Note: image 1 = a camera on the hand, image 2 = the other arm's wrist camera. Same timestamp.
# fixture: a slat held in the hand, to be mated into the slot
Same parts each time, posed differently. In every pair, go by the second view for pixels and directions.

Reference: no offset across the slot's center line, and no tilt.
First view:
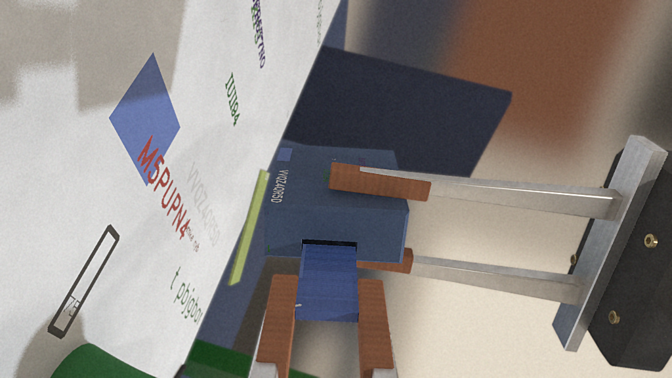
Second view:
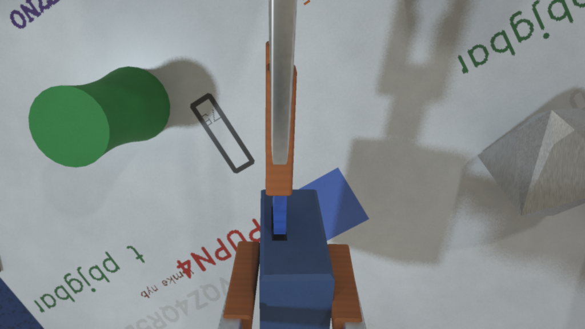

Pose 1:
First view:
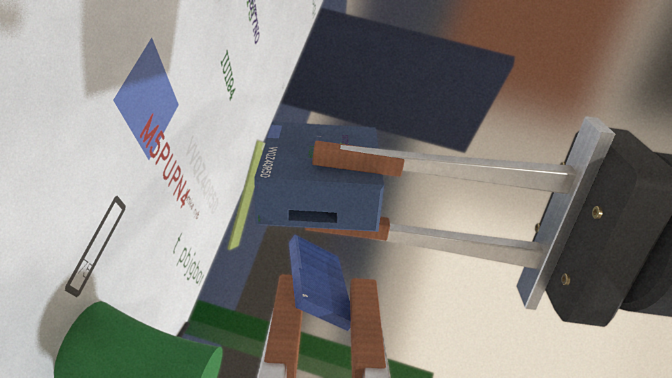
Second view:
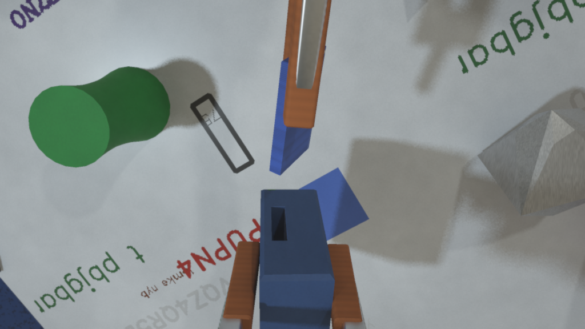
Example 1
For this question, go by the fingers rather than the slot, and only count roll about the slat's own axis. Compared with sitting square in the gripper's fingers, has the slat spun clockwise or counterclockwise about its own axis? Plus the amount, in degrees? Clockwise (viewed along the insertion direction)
32° clockwise
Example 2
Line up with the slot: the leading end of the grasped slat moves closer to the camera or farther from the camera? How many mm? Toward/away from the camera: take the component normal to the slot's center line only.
1.5 mm farther
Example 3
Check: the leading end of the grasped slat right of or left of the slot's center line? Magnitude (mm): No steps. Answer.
3.1 mm right
